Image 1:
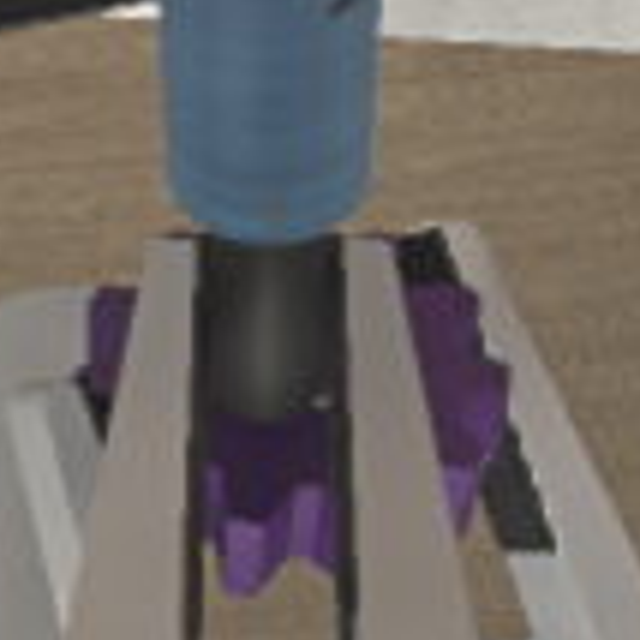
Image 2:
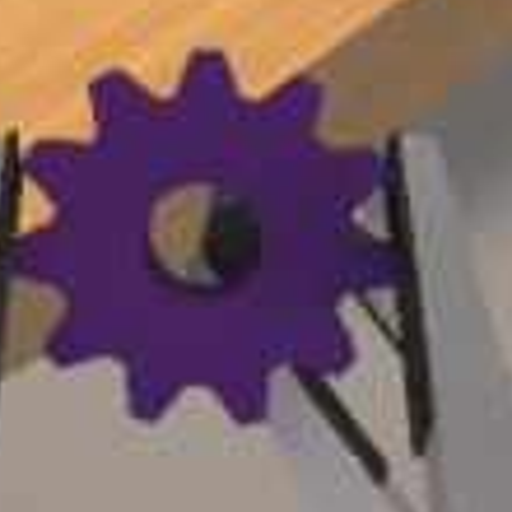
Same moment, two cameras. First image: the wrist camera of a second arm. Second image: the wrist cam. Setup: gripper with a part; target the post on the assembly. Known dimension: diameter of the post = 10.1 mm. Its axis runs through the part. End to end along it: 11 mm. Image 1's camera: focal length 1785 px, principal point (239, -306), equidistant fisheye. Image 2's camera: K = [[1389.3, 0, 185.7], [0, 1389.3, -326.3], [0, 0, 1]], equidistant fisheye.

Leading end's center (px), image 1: (294, 358)
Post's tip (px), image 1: (269, 378)
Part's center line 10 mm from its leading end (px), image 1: (285, 428)
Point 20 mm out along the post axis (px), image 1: (269, 505)
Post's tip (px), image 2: (246, 244)
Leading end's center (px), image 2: (206, 229)
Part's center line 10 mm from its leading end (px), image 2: (201, 242)
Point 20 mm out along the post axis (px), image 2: (224, 274)
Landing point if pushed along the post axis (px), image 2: (208, 226)
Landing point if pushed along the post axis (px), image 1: (294, 345)

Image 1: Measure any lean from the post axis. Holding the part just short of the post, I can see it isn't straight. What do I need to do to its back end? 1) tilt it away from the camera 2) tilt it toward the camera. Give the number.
1

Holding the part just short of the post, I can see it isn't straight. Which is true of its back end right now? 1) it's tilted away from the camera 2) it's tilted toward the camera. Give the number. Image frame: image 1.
2

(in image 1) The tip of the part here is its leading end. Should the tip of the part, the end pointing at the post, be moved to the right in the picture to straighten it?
No

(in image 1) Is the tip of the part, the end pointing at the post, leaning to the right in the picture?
Yes

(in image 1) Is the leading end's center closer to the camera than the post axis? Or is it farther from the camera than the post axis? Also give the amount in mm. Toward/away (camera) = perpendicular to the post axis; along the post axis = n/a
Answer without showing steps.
Farther, 4.0 mm

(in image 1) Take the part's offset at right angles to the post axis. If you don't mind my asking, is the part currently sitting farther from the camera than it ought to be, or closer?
farther

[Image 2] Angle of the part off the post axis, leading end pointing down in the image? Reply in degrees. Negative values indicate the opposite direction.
0

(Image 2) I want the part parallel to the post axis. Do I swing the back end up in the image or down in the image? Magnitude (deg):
0°
